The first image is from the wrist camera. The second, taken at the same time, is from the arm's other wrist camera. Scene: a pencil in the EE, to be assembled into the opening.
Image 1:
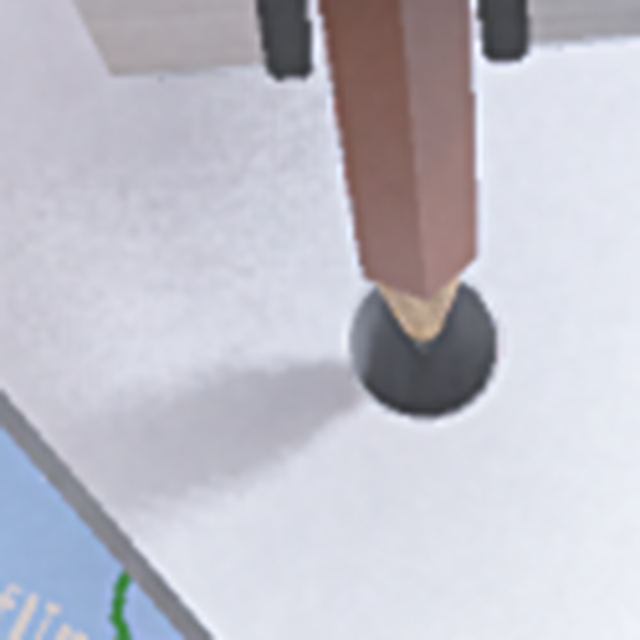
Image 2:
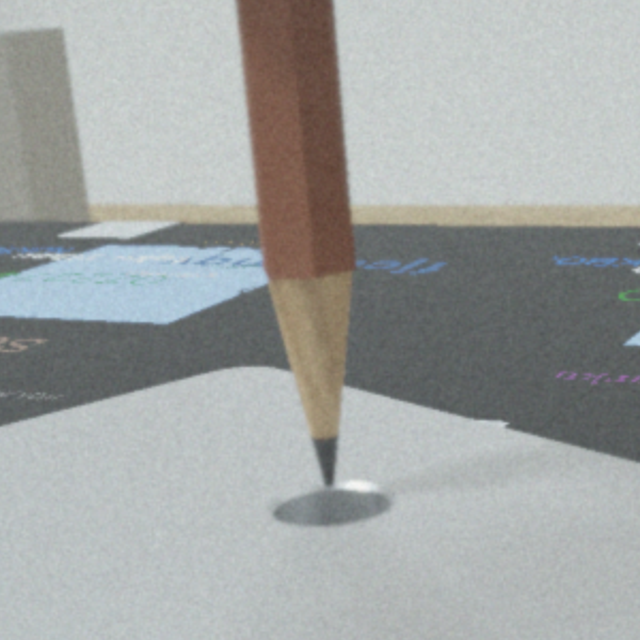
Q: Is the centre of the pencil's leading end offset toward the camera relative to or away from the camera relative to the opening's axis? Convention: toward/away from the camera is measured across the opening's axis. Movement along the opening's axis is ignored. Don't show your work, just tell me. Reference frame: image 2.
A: away
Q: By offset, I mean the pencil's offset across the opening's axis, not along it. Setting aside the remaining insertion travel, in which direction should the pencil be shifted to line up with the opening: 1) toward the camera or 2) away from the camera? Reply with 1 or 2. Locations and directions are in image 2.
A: 1
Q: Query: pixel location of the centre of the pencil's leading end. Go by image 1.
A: (425, 346)
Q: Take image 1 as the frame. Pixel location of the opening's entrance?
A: (423, 340)
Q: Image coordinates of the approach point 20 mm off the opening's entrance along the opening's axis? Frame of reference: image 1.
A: (409, 198)
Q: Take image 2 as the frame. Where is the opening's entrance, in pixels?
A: (332, 503)
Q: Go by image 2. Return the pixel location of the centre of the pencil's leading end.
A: (329, 485)
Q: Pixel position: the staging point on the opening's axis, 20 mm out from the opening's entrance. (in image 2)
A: (307, 235)
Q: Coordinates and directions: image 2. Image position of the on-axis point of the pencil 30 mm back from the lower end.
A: (290, 68)
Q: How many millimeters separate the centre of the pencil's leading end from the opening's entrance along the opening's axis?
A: 1.2 mm
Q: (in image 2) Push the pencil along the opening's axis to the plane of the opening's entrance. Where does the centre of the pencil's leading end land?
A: (330, 500)
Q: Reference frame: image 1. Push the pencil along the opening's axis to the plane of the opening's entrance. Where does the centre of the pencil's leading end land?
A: (425, 353)
